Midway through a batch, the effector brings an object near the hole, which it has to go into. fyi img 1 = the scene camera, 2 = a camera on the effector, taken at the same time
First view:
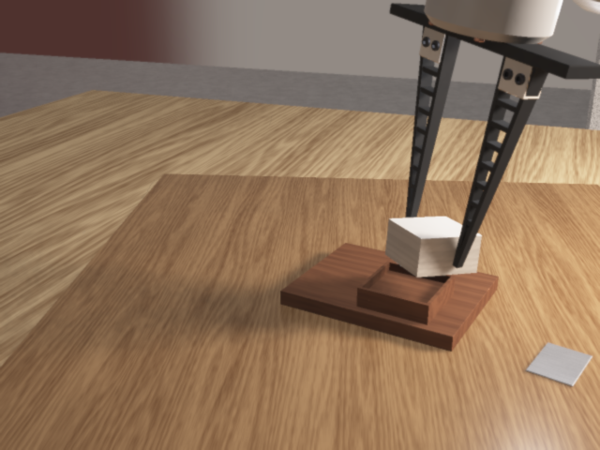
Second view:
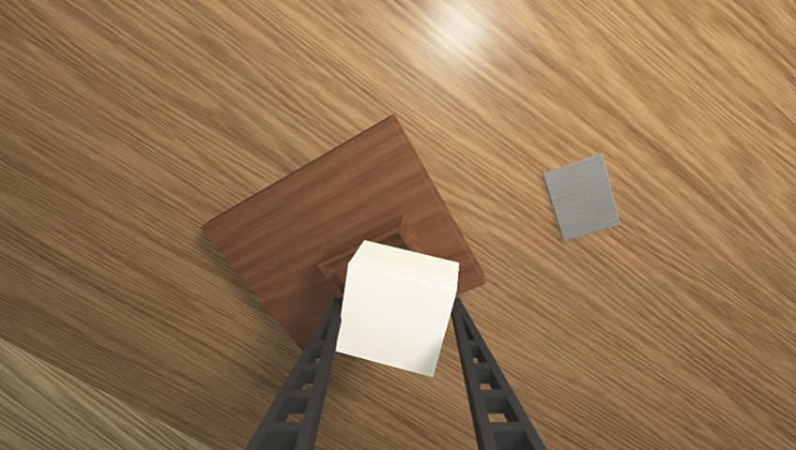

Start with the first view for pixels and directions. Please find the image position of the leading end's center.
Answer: (429, 263)
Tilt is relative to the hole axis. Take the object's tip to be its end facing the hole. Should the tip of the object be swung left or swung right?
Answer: It should be swung right.
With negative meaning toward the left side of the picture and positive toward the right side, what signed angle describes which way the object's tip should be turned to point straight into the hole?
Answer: +3°
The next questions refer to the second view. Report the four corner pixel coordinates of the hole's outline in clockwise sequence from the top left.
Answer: (323, 266), (398, 231), (442, 302), (369, 330)
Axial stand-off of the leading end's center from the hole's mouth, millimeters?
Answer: 14.5 mm
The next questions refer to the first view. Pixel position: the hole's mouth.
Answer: (407, 281)
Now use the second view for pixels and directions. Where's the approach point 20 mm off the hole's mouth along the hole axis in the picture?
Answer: (374, 312)
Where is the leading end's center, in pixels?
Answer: (402, 292)
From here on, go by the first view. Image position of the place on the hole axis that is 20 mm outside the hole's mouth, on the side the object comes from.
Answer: (409, 250)
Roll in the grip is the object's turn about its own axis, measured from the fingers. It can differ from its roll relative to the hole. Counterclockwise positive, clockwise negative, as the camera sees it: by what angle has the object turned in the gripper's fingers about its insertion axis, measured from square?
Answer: -10°
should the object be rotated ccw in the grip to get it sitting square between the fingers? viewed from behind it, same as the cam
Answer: yes
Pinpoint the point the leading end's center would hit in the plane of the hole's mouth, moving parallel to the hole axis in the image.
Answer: (427, 286)
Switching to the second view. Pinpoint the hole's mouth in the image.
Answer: (382, 284)
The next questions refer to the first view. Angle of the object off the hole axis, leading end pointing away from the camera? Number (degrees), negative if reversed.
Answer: -6
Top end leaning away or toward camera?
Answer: away
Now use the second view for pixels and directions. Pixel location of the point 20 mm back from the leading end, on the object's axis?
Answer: (393, 319)
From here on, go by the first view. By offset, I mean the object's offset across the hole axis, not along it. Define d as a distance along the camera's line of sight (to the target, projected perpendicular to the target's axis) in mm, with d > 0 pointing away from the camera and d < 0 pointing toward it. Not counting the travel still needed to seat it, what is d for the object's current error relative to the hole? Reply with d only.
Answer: -3.8
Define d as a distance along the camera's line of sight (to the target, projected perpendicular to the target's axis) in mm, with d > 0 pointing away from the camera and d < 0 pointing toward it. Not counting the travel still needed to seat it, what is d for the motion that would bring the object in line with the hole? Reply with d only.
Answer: 3.8
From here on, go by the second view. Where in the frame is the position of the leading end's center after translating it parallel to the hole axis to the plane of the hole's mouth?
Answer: (406, 273)
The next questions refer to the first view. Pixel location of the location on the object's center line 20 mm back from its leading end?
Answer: (433, 230)
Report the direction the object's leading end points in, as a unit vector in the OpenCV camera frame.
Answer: [-0.06, 0.96, 0.28]
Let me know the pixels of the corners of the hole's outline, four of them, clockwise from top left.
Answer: (361, 287), (389, 262), (451, 276), (426, 303)
